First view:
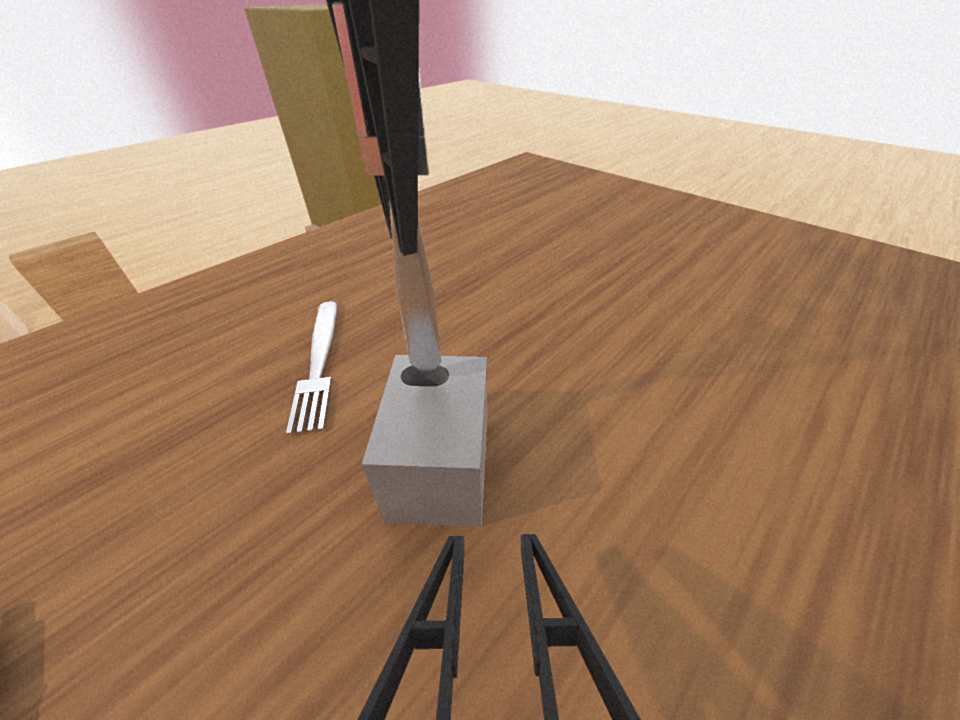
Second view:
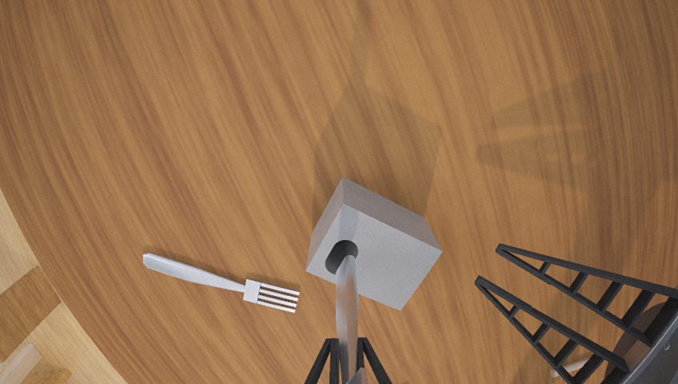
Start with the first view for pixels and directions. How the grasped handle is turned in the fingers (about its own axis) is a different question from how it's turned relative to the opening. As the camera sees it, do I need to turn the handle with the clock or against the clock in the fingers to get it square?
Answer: against

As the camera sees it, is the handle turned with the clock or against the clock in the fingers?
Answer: with

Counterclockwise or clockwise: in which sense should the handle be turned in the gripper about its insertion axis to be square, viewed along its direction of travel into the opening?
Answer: Counterclockwise

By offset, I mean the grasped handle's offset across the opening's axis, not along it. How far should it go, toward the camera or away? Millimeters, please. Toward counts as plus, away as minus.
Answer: -2 mm

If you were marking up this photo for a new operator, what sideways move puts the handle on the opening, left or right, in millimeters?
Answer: Left, 1 mm

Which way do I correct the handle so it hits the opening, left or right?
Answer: left
